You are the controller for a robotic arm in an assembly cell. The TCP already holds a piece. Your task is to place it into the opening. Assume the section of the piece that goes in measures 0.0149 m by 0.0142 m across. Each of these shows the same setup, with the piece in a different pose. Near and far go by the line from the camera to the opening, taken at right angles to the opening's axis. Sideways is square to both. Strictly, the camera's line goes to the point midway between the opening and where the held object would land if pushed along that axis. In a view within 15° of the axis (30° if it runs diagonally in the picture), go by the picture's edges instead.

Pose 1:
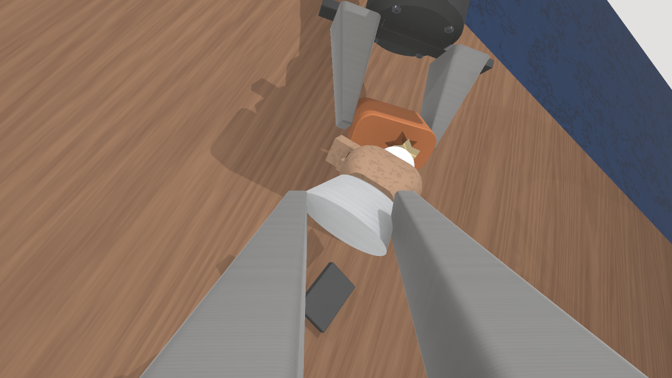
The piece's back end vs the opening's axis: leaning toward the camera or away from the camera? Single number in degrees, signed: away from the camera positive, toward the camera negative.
-24
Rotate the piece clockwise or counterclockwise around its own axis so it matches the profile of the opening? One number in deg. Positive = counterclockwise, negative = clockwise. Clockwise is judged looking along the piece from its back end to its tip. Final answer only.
5
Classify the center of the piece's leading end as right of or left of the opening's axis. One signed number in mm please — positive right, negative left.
1.5

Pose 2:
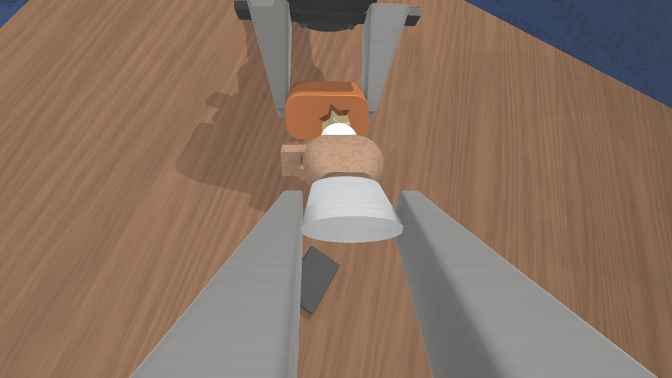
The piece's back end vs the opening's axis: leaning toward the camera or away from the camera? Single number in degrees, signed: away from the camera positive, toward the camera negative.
0
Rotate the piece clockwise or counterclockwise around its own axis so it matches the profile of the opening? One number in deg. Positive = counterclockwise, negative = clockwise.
0
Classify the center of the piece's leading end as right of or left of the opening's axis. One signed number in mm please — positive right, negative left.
0.0

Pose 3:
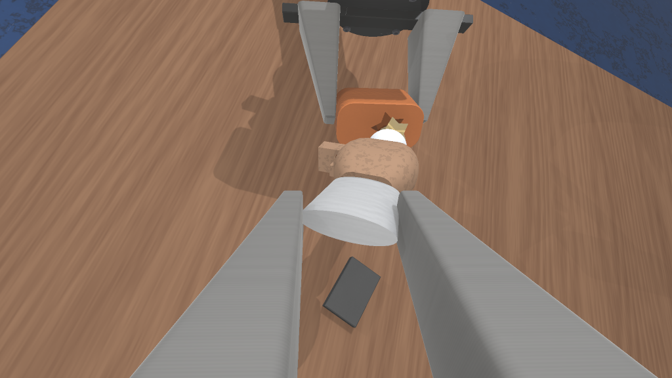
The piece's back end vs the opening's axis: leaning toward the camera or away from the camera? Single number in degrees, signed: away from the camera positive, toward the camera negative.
-14
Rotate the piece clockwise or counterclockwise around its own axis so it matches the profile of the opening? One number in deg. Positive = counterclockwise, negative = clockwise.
-3
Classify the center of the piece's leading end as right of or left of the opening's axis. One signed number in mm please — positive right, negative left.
3.0

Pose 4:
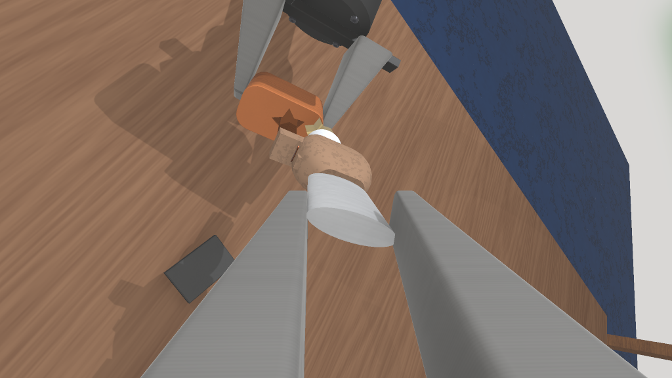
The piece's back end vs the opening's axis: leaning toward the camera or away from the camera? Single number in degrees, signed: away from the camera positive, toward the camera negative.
-5
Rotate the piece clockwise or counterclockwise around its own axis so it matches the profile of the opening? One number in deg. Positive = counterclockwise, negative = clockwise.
1
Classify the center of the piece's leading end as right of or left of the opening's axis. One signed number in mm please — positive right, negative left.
17.0

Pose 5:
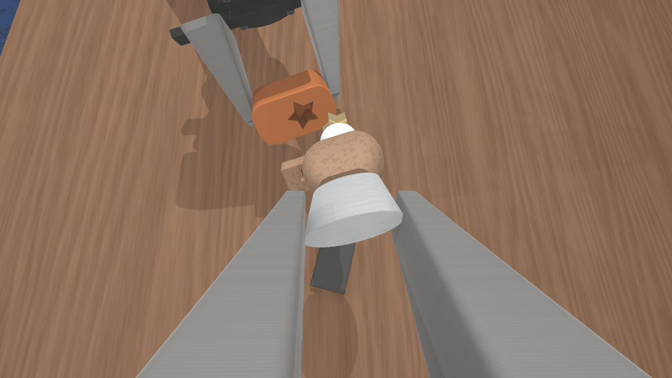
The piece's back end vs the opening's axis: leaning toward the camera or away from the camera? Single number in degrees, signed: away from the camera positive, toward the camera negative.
-7
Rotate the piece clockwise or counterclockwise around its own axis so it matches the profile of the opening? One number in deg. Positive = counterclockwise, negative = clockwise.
-2
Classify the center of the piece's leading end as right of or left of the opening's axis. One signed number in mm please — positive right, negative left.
15.8

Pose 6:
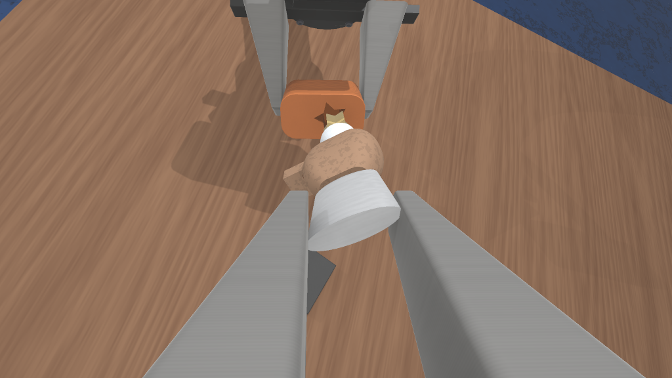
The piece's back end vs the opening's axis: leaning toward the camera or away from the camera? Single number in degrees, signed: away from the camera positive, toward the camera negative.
0
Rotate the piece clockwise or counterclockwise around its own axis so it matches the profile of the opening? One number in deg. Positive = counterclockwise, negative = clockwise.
-29
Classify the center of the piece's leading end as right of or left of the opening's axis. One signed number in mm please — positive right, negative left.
2.5

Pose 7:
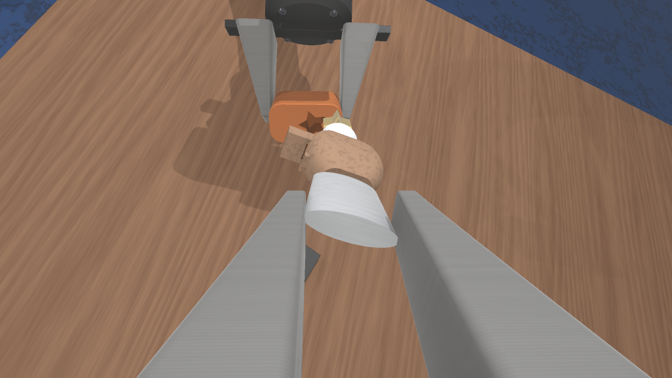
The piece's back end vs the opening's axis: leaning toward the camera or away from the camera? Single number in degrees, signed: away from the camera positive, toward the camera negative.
0
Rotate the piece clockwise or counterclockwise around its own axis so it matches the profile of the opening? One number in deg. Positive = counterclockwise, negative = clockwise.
21
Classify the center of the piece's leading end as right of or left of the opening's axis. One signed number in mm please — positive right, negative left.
14.0

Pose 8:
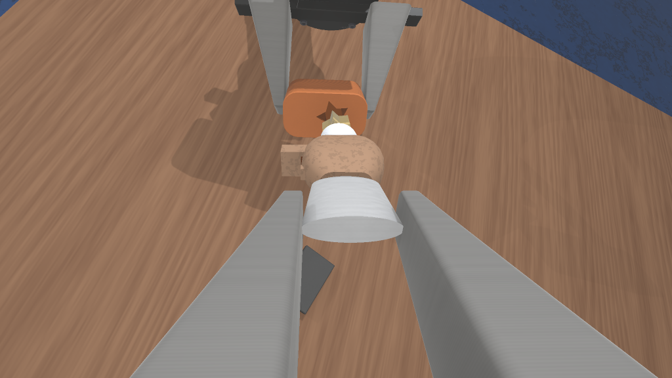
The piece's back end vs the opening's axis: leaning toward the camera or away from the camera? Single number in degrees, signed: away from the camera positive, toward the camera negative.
0
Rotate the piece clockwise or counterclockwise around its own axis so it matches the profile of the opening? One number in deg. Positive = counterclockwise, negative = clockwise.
-1
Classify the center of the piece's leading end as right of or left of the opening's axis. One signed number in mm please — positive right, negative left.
1.2
